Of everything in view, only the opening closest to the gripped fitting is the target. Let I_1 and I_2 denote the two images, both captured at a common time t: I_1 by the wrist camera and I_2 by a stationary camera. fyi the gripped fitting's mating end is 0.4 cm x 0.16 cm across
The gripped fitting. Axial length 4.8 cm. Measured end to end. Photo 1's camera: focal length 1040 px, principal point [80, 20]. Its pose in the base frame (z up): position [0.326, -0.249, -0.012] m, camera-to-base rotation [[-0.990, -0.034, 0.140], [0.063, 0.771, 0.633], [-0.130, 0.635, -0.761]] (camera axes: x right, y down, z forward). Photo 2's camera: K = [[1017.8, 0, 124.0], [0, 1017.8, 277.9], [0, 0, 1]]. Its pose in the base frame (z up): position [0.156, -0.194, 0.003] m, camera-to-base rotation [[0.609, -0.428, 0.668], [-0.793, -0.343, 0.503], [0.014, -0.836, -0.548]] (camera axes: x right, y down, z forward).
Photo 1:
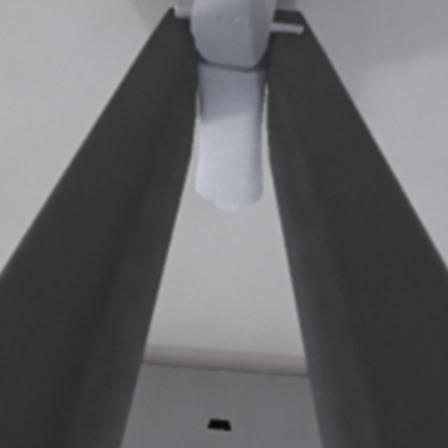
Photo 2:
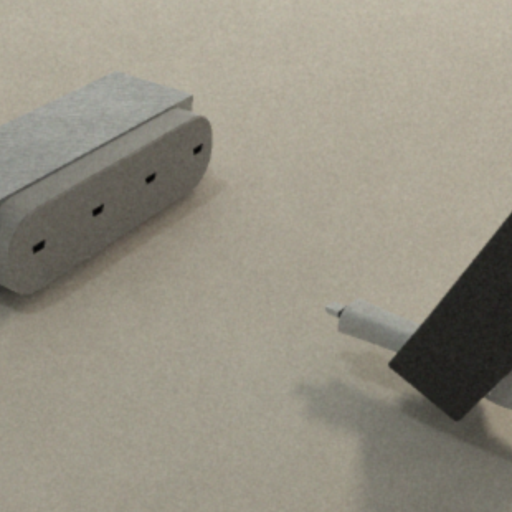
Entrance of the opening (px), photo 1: [219, 424]
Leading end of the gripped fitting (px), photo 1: [228, 207]
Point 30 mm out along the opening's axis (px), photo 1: [223, 335]
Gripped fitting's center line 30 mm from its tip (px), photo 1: [232, 65]
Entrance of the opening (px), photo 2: [98, 210]
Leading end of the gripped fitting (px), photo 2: [328, 306]
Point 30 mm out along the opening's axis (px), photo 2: [200, 251]
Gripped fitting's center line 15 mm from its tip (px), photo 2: [393, 332]
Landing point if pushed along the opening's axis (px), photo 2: [97, 214]
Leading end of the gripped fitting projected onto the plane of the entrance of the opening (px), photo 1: [219, 419]
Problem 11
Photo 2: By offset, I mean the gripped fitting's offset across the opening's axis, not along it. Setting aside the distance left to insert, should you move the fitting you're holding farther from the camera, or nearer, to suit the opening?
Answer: Nearer
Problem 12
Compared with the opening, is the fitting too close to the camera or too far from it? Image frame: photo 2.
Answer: Too far
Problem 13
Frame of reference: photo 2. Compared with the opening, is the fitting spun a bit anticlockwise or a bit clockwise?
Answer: clockwise
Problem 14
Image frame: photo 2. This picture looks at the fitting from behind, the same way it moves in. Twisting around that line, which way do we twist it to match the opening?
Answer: Counterclockwise.
